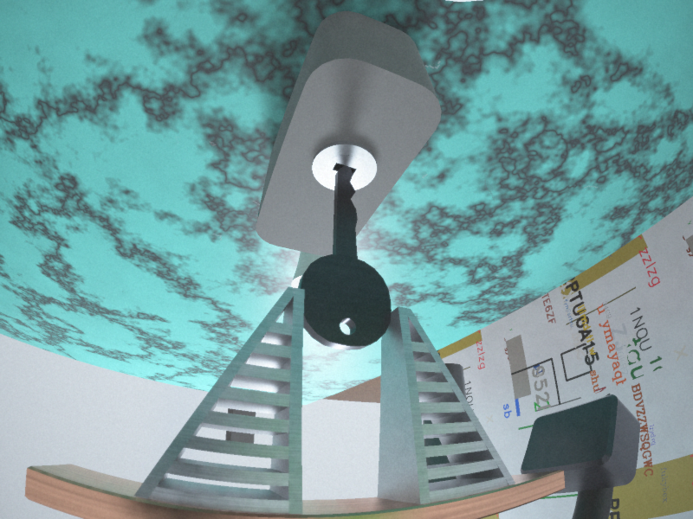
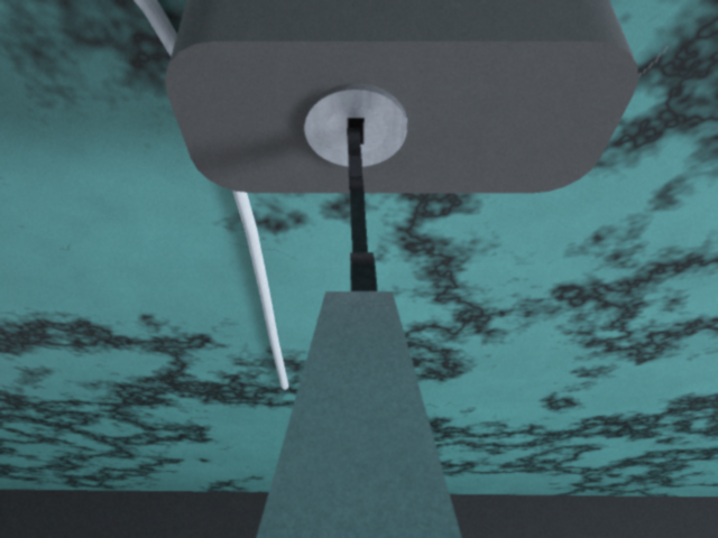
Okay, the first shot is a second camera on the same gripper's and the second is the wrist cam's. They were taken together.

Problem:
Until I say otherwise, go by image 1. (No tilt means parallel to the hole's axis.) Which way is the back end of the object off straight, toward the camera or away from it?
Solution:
Away from the camera, by 3°.
